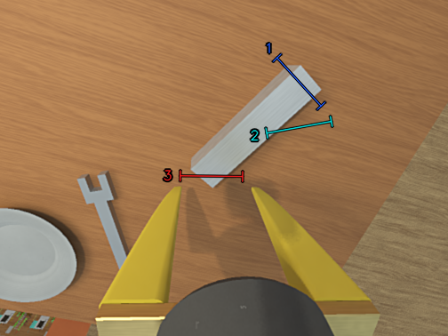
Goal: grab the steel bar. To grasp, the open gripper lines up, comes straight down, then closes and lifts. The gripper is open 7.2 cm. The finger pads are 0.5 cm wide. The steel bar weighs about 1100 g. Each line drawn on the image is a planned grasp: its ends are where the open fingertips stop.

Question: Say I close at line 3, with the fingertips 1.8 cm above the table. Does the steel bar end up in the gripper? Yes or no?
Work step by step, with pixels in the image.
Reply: Open fingertips: (180, 175) and (242, 176)
Way in: clear.
The fingers overlap it by 0.8 cm from their tips.
They meet a corner or a slope.
That's too steep for friction to hold.
Answer: No
